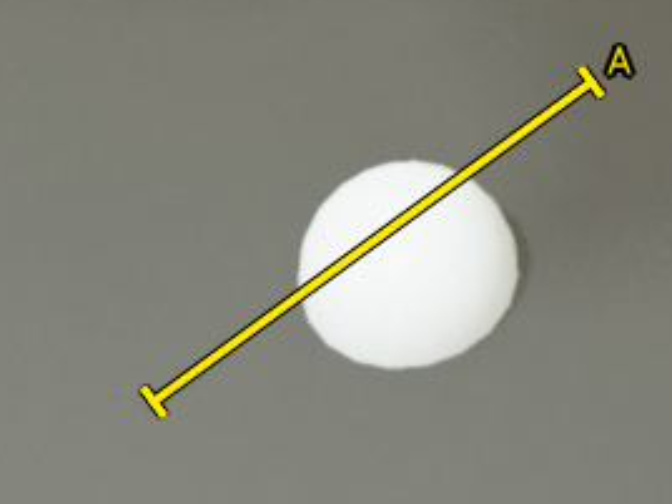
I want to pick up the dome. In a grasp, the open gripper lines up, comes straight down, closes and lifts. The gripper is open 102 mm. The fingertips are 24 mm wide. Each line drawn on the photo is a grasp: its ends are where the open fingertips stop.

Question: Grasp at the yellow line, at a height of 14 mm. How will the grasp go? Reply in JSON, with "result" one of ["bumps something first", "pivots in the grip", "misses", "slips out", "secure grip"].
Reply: {"result": "slips out"}
